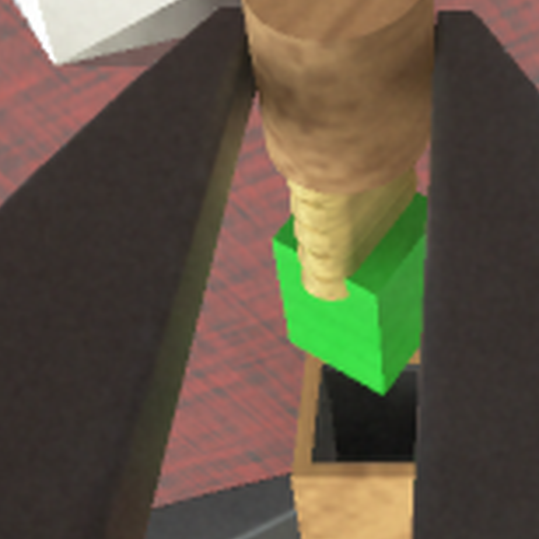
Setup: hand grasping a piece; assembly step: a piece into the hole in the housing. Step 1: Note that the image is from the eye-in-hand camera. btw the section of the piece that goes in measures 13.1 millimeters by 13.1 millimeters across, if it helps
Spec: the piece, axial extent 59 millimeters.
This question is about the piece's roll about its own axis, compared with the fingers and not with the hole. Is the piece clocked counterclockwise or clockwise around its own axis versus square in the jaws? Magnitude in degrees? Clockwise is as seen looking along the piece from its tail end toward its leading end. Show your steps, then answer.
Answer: Across its leading end, its midline runs from [325, 304] to [413, 353]
Square in the fingers, that would run from [315, 328] to [421, 329]
So it's rolled about 31° clockwise
Final answer: 31 degrees clockwise
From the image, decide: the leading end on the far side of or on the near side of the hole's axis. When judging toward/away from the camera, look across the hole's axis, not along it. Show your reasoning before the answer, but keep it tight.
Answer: Leading end at [368, 329], hole at [377, 411]
Gap along the axis ≈ 18.3 mm
Pushed straight in, it lands at [377, 425]
Its miss has a component of 13.1 px to the near side
Scale that way ≈ 6.35 px/mm
Offset = 13.1 / 6.35 = 2.1 mm
Final answer: Near side
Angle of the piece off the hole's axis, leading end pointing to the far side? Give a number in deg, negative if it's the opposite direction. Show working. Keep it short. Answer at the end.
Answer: If it were straight, the piece would be seen about 41° from end-on
It's seen about 30° from end-on
Its tail end leans 41 - 30 = 11° to the near side, so its leading end points to the far side
Final answer: 11
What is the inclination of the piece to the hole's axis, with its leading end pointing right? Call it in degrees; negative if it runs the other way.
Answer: 0
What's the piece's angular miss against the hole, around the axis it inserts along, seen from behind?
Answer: 31 degrees clockwise
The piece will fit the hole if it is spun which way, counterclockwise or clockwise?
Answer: counterclockwise
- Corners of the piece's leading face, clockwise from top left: [355, 267], [441, 314], [383, 394], [294, 343]
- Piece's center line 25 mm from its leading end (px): [358, 205]
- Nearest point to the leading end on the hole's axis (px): [368, 315]
